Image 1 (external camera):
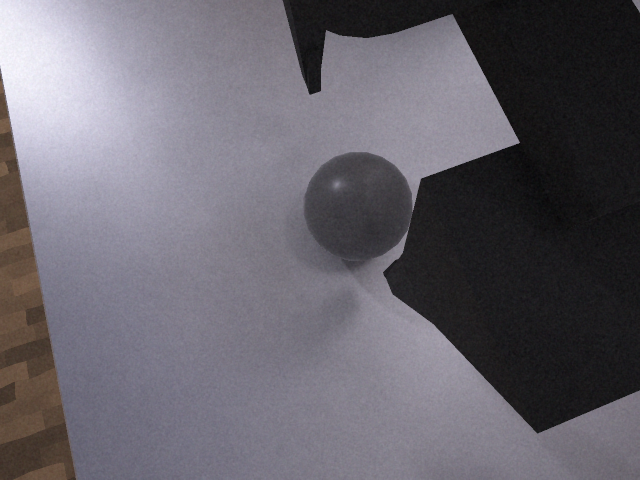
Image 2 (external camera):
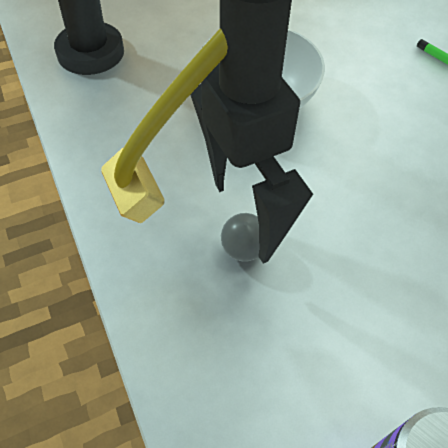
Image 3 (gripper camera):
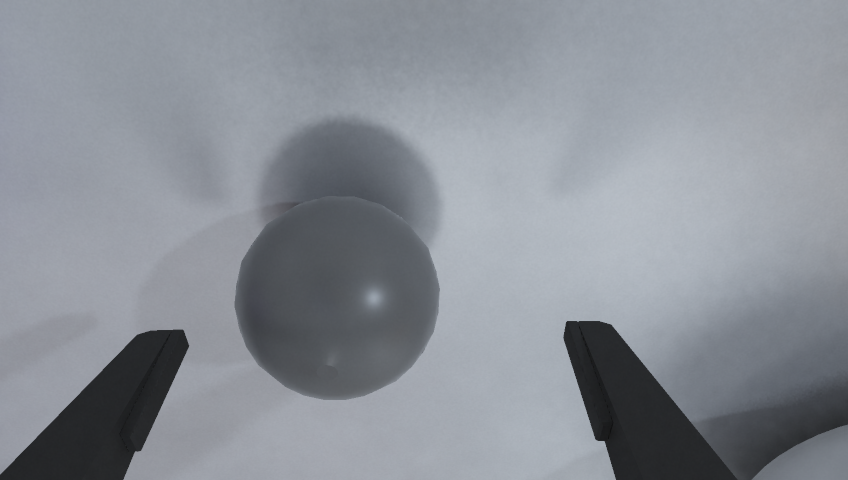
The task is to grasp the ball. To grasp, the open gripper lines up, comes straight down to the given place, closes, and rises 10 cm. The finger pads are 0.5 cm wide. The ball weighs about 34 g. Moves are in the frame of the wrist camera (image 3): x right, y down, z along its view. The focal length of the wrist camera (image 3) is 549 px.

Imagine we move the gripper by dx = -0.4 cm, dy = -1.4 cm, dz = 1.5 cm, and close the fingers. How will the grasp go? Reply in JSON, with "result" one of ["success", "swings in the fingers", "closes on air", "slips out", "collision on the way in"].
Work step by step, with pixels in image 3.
Open fingertips: (199, 270) and (533, 264)
Their height above the table: 1.7 cm
Way in: clear.
The fingers overlap it by 3.1 cm from their tips.
Width at the pads: 4.7 cm
Once gripped, the pads press on it head-on.
Weight: about 34 g
Center of mass: (340, 296), 0.4 cm horizontally from the middle of where it's gripped
The pads can hold that.
Answer: {"result": "success"}
